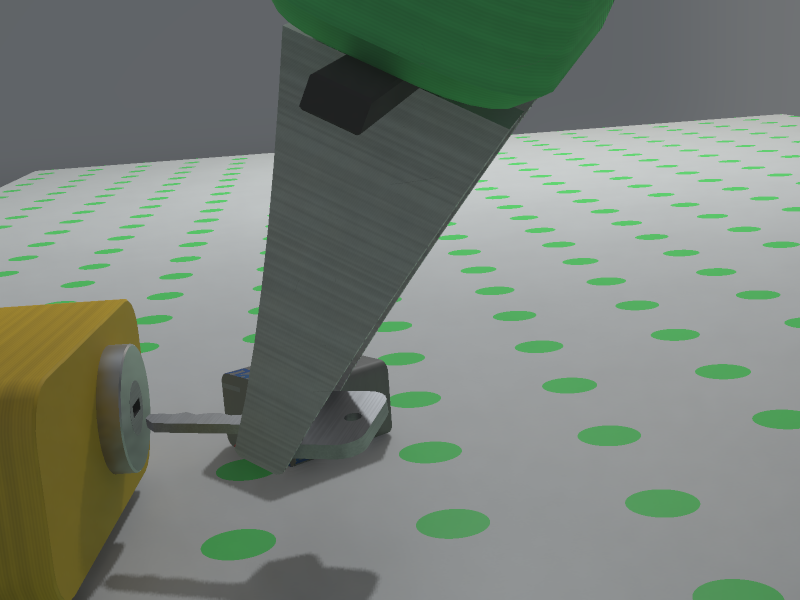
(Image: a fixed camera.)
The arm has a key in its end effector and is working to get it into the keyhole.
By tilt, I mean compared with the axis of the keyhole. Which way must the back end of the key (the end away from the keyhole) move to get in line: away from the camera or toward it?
Away from the camera

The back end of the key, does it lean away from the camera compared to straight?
No

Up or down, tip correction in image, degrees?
Down 4.1°

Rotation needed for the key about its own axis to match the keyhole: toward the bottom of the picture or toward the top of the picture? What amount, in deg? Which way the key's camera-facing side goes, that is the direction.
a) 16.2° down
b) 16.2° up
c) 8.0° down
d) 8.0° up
d

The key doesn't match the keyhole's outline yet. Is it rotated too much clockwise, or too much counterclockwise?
It's rotated too much counterclockwise.
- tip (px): (148, 420)
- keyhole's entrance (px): (136, 407)
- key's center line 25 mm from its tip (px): (246, 422)
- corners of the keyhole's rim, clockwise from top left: (138, 397), (140, 408), (133, 418), (132, 406)
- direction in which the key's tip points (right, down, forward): [-0.95, 0.02, 0.30]
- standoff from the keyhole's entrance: 2.4 mm
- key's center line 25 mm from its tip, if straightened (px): (255, 413)
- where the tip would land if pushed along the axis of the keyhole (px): (138, 421)
